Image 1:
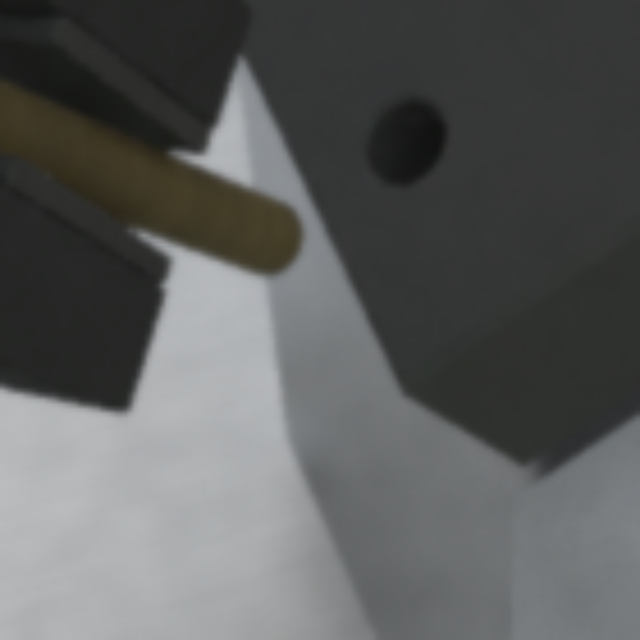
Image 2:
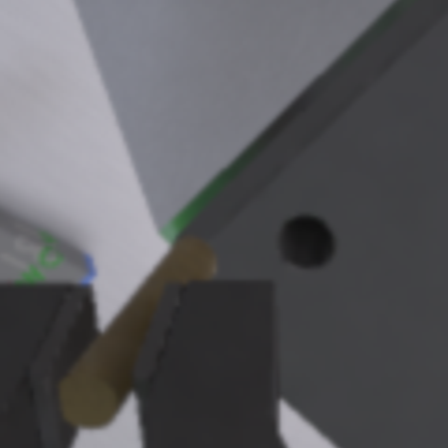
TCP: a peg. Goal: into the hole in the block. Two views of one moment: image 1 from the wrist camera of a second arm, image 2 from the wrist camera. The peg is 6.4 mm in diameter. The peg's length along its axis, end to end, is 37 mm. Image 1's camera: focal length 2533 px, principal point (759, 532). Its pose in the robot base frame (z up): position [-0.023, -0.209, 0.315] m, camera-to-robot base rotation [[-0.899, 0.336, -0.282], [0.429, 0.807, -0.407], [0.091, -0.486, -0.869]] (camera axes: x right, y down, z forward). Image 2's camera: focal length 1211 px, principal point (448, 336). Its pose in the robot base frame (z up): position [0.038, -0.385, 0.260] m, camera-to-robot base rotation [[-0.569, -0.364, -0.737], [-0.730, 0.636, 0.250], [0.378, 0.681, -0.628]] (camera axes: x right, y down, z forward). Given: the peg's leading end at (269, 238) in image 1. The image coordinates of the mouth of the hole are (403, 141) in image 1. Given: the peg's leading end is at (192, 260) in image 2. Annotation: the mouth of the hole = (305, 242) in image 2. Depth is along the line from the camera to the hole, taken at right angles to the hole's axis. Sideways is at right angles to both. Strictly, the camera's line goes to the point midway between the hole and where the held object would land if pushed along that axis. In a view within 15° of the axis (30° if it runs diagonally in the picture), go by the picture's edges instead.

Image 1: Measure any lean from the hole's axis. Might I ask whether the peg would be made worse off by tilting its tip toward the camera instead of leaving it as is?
No
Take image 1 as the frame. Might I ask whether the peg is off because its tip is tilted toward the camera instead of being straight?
No
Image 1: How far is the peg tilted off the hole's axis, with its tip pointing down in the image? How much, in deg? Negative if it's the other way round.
-6
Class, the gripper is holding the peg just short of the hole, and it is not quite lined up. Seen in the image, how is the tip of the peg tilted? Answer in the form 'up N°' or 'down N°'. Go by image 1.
up 6°
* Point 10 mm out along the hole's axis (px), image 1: (342, 94)
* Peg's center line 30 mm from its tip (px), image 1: (34, 143)
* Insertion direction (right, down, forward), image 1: [0.37, 0.25, 0.89]
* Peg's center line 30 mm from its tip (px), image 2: (111, 369)
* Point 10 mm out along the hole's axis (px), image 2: (300, 268)
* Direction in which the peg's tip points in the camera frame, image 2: [0.09, -0.44, 0.90]
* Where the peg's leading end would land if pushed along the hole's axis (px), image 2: (205, 231)
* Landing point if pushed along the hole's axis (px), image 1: (342, 286)
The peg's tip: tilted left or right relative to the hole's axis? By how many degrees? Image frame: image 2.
Right, 7°
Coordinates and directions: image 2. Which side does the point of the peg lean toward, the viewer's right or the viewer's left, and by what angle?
The viewer's right, 7°
